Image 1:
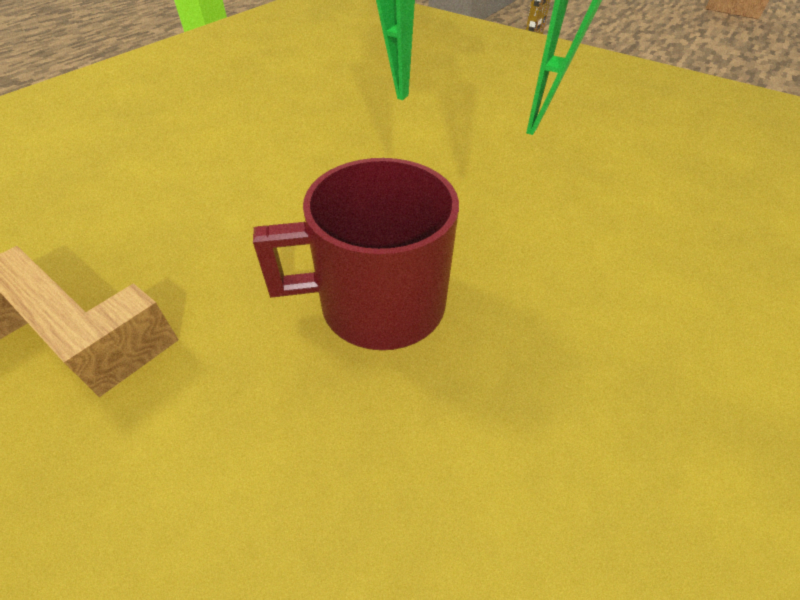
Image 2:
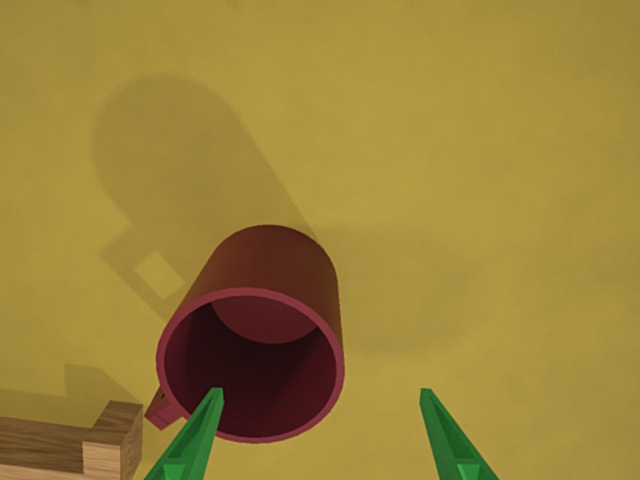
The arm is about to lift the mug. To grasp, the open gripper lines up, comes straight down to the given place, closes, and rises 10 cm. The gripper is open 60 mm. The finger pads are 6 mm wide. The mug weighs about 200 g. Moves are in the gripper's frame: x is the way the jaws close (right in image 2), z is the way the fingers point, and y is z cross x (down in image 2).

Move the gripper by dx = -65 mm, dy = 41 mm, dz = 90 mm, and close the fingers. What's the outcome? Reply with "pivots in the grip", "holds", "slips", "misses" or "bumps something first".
holds

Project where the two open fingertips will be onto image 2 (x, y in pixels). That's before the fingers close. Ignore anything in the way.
[146, 339] and [256, 339]

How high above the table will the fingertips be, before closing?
30 mm

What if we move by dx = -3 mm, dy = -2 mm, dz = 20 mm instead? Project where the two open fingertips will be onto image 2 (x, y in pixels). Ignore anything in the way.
[225, 351] and [397, 351]

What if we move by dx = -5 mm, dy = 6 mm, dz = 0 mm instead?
[208, 410] and [402, 410]
